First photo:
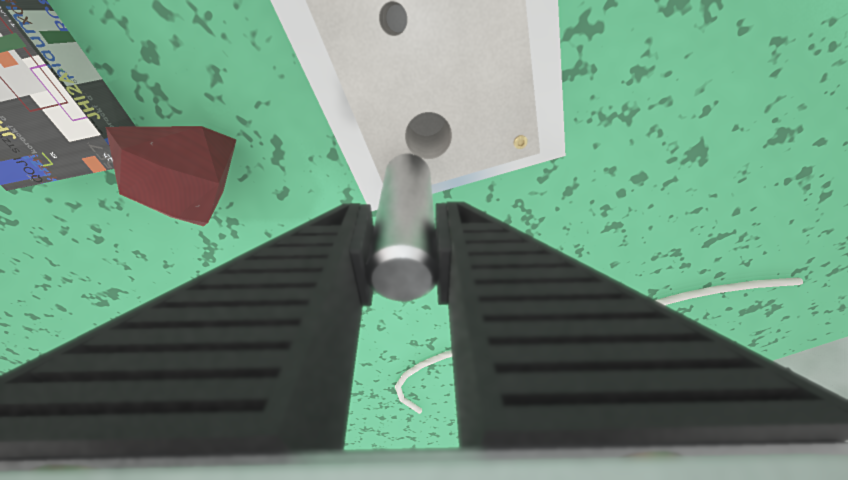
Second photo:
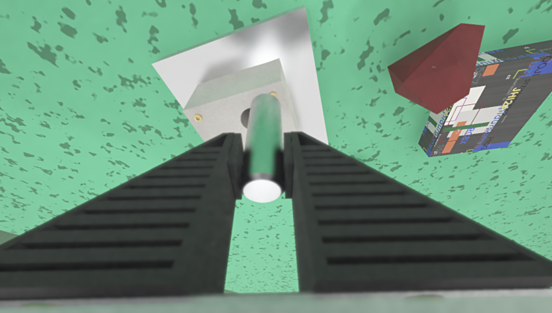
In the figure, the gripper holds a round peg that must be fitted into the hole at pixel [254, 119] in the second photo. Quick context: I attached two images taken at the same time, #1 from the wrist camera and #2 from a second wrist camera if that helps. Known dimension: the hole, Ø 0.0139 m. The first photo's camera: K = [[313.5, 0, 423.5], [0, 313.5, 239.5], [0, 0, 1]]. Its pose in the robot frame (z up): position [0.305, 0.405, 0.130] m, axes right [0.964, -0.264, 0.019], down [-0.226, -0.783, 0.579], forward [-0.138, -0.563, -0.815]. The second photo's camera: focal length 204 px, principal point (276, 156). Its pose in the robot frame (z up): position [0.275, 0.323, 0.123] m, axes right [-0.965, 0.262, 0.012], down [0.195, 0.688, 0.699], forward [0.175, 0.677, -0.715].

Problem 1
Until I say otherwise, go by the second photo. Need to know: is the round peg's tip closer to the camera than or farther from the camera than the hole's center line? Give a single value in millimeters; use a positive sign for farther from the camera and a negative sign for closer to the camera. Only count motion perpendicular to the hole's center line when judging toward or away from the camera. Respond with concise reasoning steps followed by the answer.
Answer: The second photo: tip at (265, 105), hole at (254, 119)
The first photo: tip at (408, 173), hole at (428, 136)
Let g be the gap along the axis, d the offset away from the second photo's camera, and s the offset to the right in the second photo
s ≈ 5.0 mm
In the second photo it looks -6.9 mm out along the axis: 0.57 g + 0.82 d - 0.03 s = -6.9
In the first photo it looks 10.0 mm out along the axis: 0.3 g - 0.93 d - 0.22 s = 10.0
Solving: g = 3.6 mm, d = -10.8 mm
=> -10.8
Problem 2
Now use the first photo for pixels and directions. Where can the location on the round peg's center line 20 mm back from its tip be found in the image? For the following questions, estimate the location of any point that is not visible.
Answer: (406, 205)
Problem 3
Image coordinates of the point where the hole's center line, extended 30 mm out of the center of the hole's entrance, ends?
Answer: (432, 179)
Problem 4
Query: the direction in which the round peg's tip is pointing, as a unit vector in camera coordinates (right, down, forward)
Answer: [-0.02, -0.58, 0.82]
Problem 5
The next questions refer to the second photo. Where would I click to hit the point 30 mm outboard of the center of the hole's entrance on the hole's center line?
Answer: (249, 162)
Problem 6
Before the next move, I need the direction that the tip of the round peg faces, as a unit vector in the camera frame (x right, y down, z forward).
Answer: [-0.01, -0.70, 0.71]
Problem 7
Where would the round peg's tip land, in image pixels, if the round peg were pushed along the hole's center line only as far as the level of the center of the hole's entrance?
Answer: (266, 101)
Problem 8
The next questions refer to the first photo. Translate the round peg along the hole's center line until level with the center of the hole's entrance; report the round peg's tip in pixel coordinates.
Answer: (408, 168)
